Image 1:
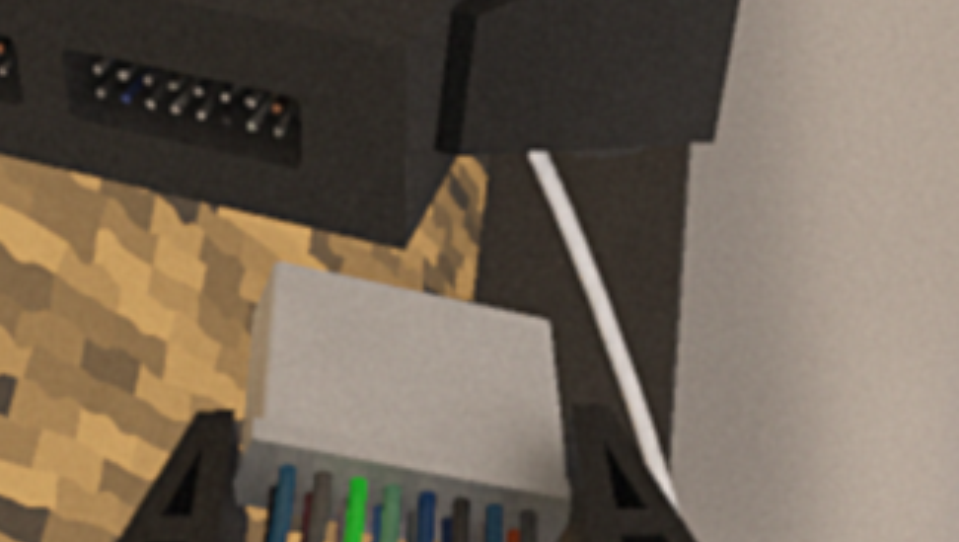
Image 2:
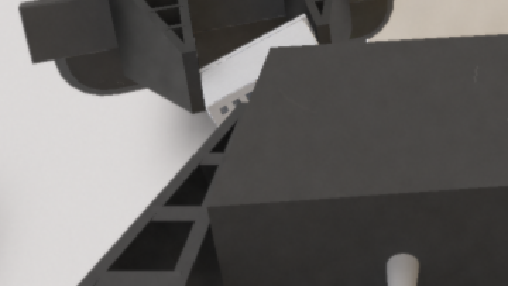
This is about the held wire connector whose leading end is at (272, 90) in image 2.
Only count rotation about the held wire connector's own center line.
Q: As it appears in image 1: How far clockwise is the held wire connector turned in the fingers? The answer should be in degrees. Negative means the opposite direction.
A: 19
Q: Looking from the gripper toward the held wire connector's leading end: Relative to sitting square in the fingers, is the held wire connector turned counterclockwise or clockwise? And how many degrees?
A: Clockwise, 19°
